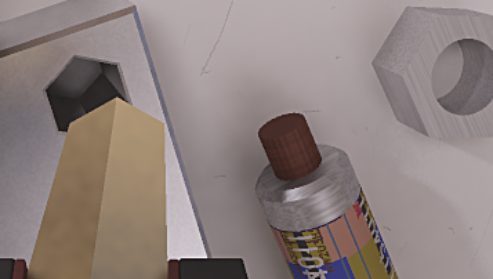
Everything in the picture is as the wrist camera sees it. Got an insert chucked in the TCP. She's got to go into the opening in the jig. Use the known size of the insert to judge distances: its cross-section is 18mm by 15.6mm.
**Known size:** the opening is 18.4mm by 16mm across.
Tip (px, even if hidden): (117, 148)
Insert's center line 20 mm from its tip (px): (110, 201)
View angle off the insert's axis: 22°
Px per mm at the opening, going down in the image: 4.7
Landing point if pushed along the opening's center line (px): (83, 93)
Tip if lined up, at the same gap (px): (123, 154)
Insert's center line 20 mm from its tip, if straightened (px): (143, 189)
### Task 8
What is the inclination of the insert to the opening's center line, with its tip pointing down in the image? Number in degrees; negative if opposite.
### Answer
-5
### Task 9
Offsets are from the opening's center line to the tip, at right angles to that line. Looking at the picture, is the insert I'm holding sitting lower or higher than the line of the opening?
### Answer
higher
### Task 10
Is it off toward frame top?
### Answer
Yes
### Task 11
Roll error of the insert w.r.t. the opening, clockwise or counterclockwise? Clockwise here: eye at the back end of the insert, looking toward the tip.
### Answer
Clockwise
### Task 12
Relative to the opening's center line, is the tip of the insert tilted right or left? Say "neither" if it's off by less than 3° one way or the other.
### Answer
Right
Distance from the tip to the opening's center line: 1.5 mm
